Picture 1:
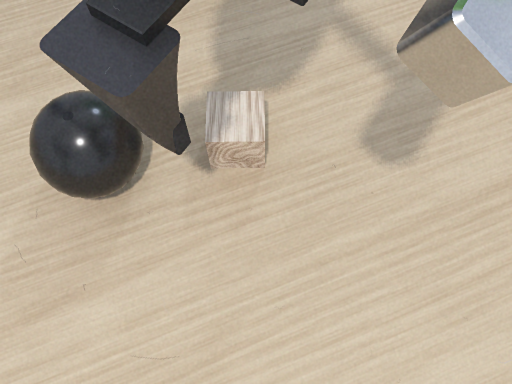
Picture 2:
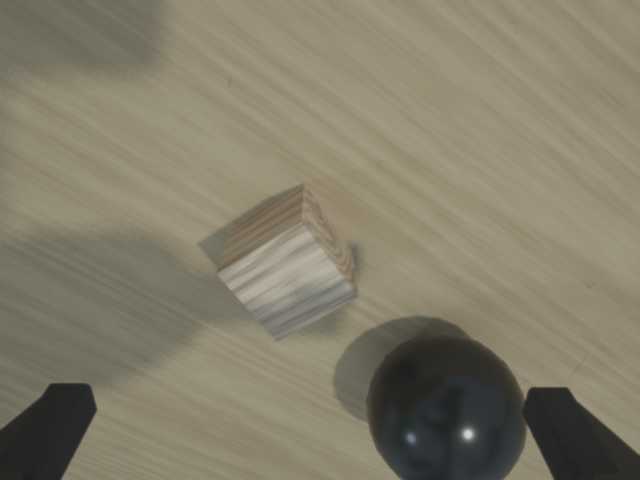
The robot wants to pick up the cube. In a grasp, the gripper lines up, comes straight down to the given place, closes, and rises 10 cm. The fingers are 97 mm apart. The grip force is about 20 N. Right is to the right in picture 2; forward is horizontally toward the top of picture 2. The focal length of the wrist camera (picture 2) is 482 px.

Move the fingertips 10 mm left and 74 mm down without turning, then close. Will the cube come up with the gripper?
No
